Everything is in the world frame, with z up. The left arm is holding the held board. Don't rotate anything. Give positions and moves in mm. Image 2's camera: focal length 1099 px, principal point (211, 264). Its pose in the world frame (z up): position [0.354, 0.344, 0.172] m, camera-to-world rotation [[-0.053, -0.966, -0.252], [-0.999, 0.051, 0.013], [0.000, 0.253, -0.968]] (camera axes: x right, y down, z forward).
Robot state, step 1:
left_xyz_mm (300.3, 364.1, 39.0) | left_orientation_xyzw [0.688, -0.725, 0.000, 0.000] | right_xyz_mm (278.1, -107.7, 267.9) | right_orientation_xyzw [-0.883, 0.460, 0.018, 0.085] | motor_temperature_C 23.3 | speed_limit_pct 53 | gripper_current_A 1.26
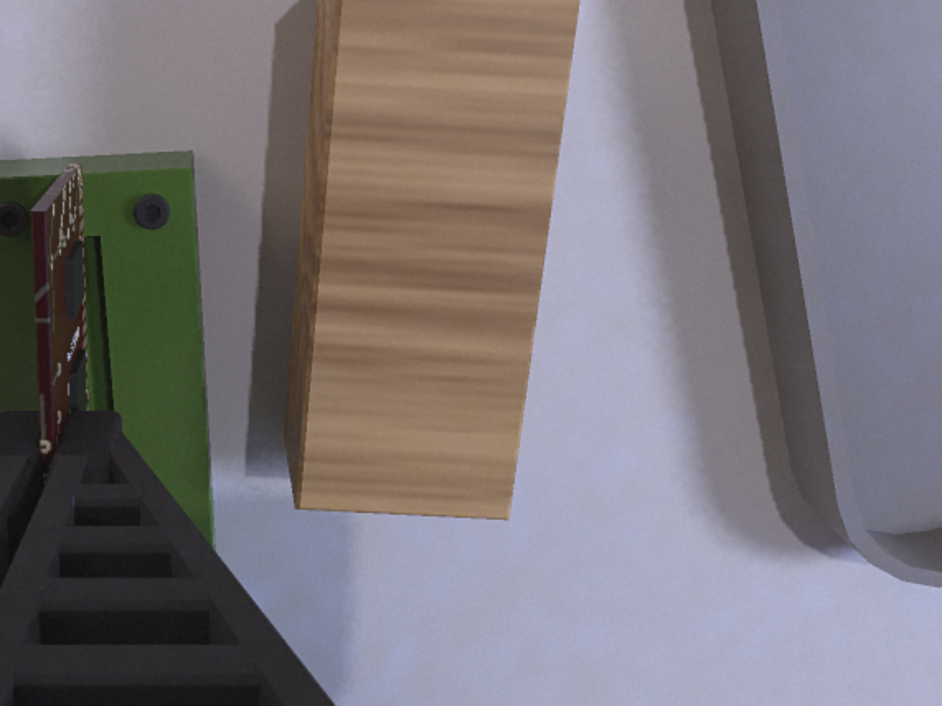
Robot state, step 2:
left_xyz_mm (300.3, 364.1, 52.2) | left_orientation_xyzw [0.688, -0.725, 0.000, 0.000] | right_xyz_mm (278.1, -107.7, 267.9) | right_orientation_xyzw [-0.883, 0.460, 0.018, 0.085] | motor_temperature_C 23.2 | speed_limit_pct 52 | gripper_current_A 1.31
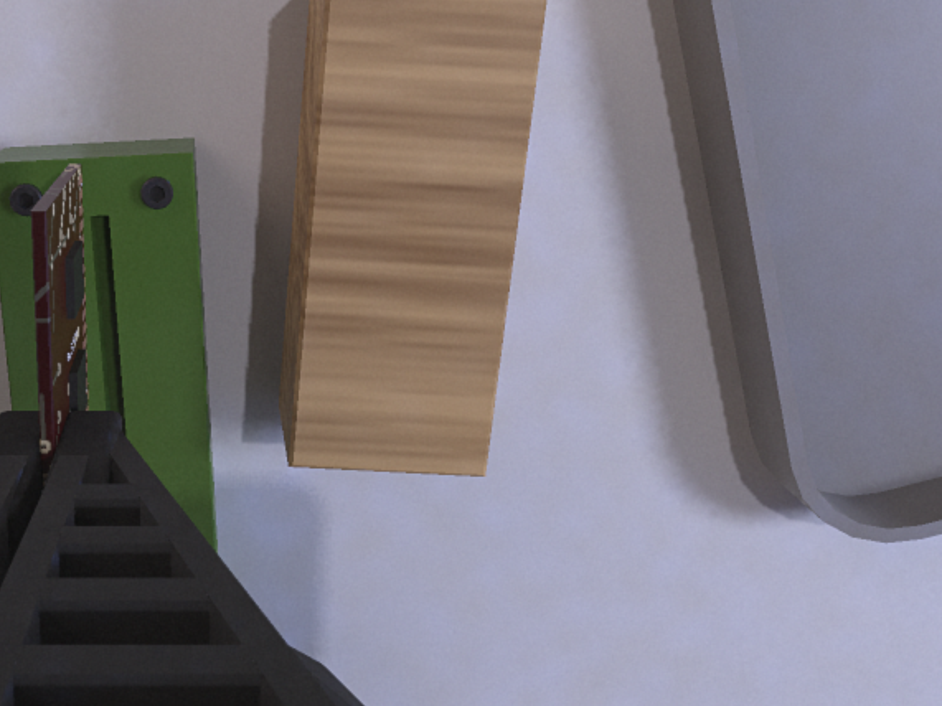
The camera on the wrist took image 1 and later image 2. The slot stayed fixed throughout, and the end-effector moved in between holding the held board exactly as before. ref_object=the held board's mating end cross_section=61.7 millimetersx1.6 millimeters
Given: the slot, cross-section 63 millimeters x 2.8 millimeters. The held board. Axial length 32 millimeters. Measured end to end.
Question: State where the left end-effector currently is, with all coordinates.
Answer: (300.3, 364.1, 52.2)

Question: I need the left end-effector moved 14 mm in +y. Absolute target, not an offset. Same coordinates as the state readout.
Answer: (300.3, 378.1, 52.2)

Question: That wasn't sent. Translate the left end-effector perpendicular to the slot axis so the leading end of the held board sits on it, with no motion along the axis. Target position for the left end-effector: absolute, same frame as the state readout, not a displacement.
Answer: (289.6, 361.6, 52.2)

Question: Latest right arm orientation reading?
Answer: [-0.883, 0.460, 0.018, 0.085]
